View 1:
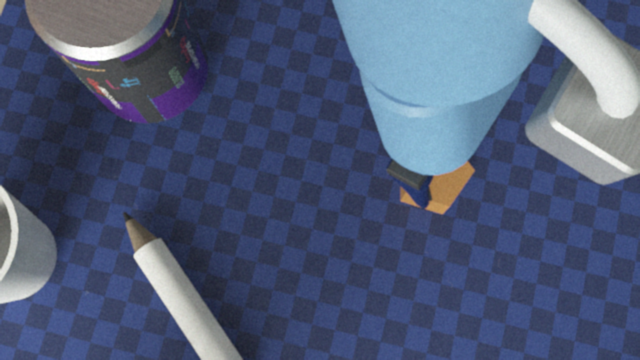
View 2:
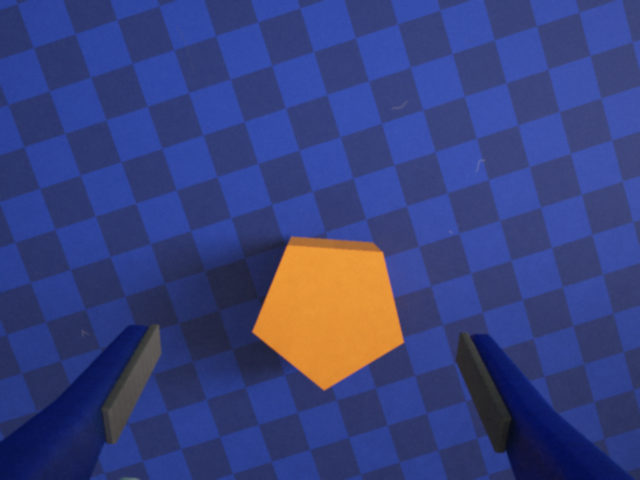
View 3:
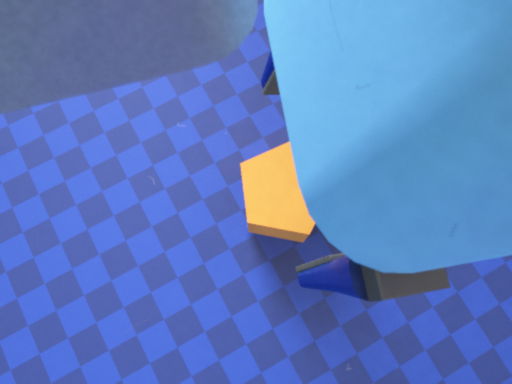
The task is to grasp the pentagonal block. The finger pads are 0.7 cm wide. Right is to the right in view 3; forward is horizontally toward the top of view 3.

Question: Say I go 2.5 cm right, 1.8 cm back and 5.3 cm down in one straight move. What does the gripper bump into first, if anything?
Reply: The pentagonal block
